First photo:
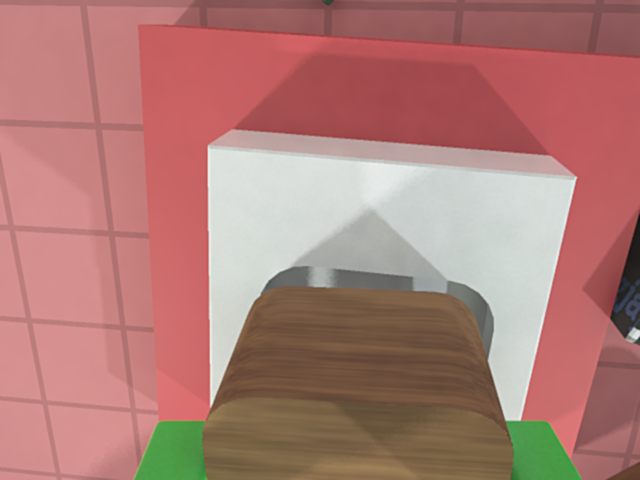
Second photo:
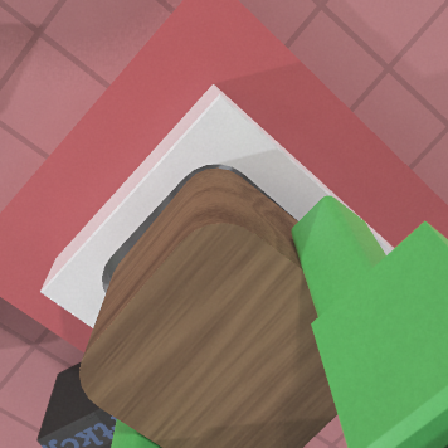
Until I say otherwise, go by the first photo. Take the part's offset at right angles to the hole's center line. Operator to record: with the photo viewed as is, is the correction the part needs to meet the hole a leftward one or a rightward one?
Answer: Rightward
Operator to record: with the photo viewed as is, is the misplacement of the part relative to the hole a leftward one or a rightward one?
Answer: Leftward
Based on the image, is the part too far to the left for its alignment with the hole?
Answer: Yes
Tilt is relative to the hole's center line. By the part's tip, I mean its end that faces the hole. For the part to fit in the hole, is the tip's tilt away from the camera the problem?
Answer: No
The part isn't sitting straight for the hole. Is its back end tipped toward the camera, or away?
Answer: Away
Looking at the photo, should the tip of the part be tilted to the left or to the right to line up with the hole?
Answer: To the right.
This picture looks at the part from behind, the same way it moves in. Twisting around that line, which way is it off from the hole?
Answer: Counterclockwise.
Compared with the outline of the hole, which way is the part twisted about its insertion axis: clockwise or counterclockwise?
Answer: It's twisted counterclockwise.
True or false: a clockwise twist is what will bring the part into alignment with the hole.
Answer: True
